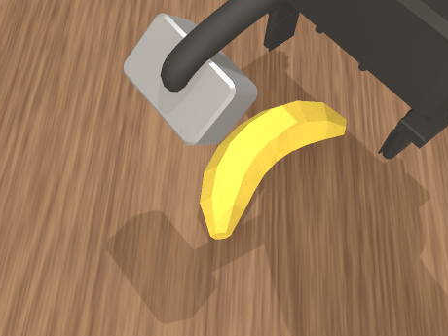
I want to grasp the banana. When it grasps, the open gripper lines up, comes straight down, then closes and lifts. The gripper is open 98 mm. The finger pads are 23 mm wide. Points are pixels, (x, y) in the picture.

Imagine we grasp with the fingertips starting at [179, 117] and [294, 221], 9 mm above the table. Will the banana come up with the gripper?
Yes
